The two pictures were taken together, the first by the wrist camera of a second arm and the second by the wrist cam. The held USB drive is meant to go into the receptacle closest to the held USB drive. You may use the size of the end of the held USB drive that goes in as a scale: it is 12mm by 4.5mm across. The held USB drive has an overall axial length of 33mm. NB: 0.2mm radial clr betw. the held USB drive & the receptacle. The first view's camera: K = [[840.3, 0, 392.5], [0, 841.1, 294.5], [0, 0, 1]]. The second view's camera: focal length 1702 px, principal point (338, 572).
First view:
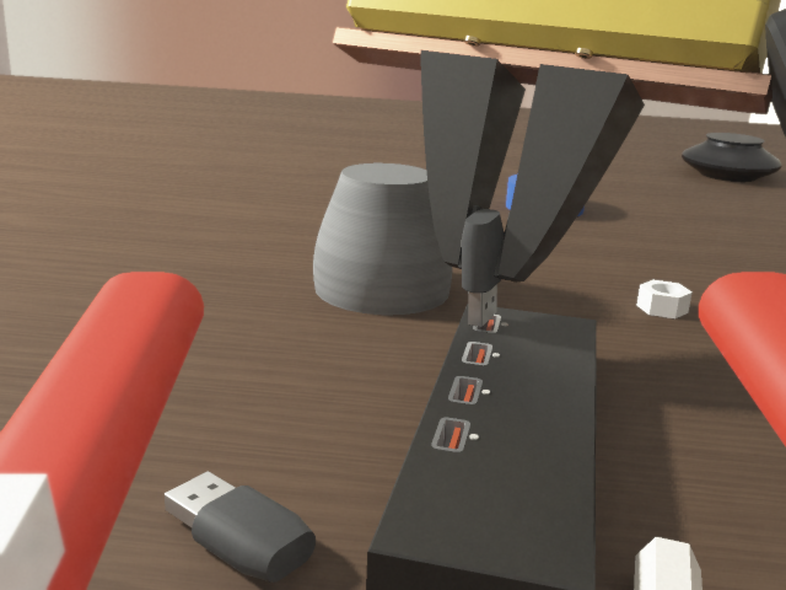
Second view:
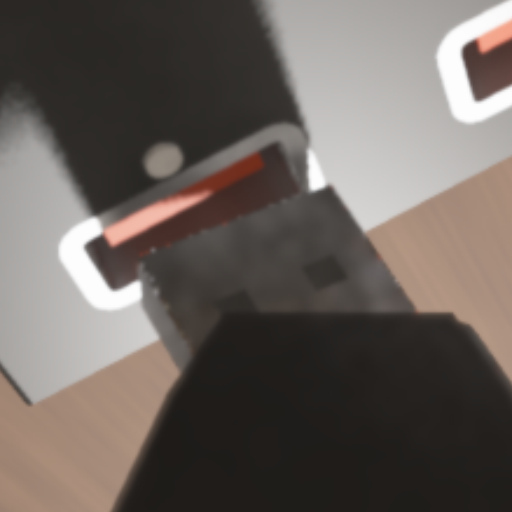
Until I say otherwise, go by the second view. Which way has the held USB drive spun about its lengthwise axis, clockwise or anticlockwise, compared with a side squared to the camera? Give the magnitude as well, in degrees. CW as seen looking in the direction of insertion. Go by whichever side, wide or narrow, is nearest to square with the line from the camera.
Clockwise, 19 deg
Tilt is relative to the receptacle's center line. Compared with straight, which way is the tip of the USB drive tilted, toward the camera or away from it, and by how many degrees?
Toward the camera, 4°
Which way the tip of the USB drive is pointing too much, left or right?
It points too much to the left.
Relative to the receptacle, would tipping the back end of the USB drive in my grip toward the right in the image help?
No
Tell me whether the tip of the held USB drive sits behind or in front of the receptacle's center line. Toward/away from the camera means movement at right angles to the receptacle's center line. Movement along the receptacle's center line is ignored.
Behind
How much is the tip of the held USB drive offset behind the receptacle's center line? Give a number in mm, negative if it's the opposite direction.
1
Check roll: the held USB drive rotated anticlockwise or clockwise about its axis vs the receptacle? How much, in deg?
Clockwise, 16 deg
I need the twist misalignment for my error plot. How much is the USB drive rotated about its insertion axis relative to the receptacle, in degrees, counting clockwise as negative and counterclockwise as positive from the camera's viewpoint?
-16°
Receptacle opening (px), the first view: (487, 322)
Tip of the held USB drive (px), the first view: (482, 318)
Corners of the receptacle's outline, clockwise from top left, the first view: (481, 314), (497, 316), (493, 331), (476, 329)
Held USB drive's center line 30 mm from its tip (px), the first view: (482, 226)
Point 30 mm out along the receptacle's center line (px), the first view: (496, 229)
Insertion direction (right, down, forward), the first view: [-0.05, 0.93, 0.36]
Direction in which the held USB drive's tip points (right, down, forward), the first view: [0.04, 0.91, 0.42]
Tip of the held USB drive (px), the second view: (234, 243)
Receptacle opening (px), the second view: (194, 218)
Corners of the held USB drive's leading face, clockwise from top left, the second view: (133, 254), (330, 179), (329, 233), (139, 307)
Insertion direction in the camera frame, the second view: [-0.38, -0.78, 0.49]
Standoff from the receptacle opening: 2 mm
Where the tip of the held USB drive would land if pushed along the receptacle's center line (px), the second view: (223, 221)
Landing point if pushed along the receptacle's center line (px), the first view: (482, 323)
